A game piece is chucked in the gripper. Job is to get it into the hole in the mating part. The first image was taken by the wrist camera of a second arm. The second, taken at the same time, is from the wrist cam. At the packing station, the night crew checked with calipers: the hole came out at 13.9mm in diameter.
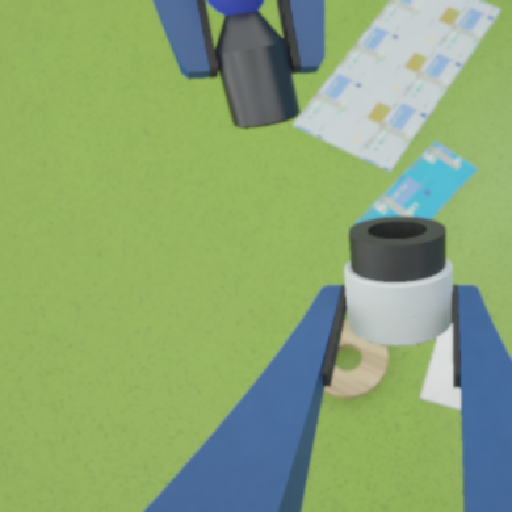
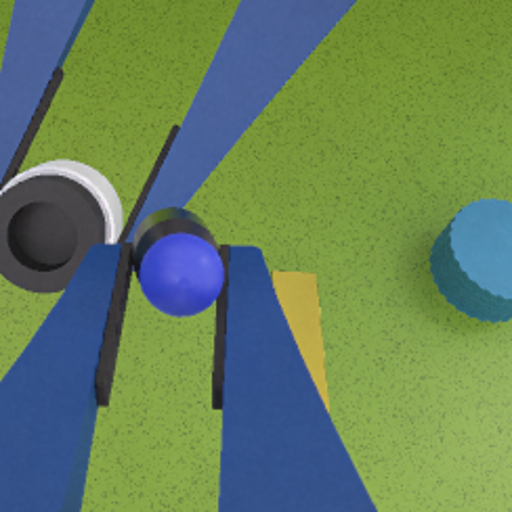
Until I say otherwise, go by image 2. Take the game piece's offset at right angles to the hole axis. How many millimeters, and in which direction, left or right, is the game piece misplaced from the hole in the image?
27.4 mm, right
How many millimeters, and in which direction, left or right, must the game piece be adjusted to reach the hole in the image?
27.4 mm, left
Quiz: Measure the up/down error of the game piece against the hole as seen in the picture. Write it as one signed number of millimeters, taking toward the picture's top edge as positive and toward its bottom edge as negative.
+3.2 mm
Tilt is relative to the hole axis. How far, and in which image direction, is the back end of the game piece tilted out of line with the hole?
7° to the right
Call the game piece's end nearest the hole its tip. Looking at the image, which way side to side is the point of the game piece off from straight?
Left
